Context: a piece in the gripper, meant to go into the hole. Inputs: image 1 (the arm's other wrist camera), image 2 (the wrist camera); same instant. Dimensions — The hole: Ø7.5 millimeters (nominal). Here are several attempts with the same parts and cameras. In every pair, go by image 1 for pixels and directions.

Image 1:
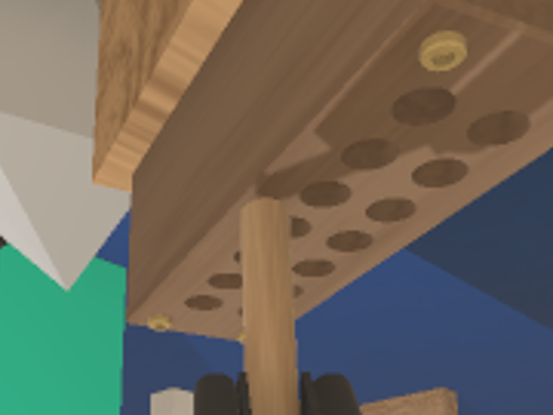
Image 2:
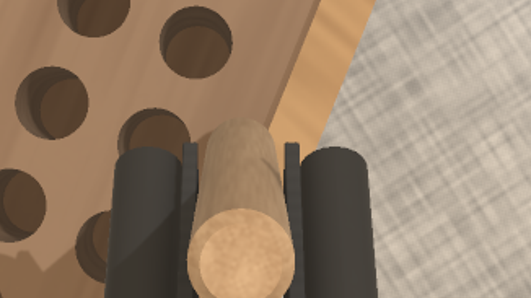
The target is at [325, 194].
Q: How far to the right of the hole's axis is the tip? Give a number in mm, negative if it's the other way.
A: -9
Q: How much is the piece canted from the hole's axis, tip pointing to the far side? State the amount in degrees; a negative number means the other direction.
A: 7
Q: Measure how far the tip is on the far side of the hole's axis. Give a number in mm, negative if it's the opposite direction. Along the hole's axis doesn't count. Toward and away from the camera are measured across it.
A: -2
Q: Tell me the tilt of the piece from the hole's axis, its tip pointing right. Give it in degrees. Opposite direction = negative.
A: -2
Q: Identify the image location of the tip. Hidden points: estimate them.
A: [264, 208]

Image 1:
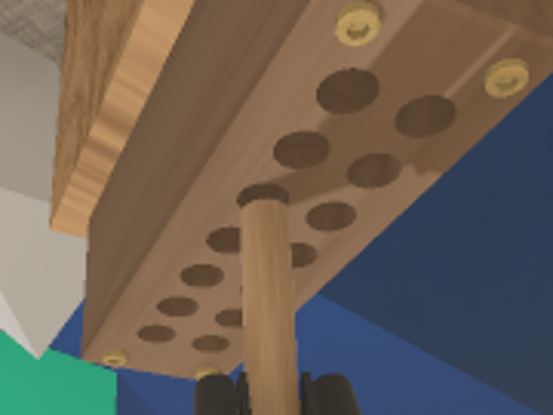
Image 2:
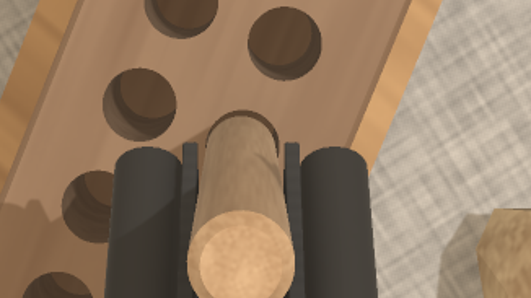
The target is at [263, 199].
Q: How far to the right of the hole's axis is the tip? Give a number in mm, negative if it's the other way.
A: 0
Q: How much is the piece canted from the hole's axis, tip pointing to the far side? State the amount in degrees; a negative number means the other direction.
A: 0
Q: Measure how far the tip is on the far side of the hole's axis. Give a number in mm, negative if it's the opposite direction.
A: 0
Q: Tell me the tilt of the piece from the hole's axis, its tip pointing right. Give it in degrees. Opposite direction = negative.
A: 0
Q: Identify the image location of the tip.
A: [264, 209]

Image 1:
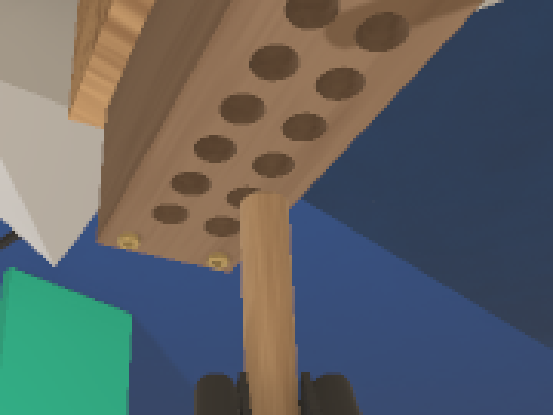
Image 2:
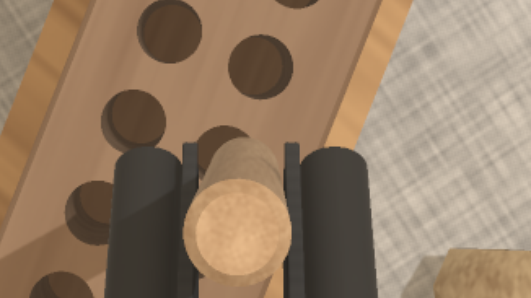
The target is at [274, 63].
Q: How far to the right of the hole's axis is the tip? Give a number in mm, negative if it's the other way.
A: -2
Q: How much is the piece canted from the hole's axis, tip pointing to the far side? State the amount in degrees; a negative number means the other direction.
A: -1
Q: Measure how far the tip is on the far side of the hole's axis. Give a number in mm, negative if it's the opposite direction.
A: 0
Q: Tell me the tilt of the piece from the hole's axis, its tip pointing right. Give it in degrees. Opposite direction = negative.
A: -2
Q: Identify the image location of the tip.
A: [263, 200]

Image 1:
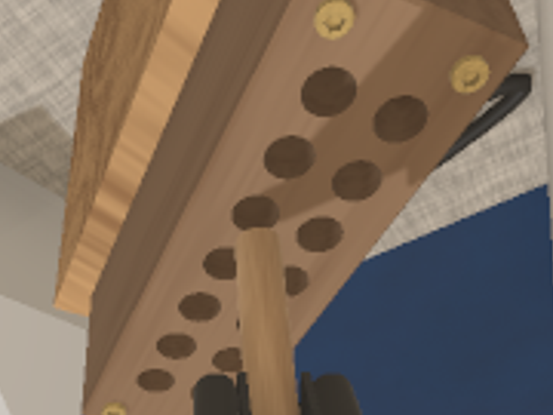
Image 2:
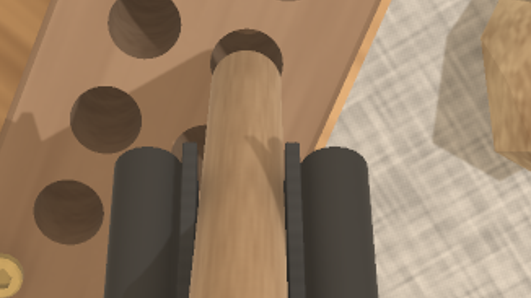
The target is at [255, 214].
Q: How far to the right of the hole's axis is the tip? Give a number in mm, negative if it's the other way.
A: 0
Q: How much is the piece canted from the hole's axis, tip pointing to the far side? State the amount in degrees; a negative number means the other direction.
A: 0
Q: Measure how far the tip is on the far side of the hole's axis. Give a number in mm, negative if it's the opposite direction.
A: 0
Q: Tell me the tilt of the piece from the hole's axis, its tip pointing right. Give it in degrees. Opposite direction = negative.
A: 0
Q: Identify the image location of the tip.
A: [257, 240]
